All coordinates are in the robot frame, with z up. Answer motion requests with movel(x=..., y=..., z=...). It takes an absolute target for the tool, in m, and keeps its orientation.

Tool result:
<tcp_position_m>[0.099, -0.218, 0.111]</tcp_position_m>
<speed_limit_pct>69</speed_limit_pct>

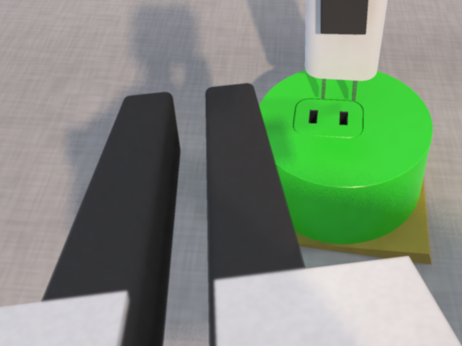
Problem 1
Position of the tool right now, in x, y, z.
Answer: [0.099, -0.218, 0.111]
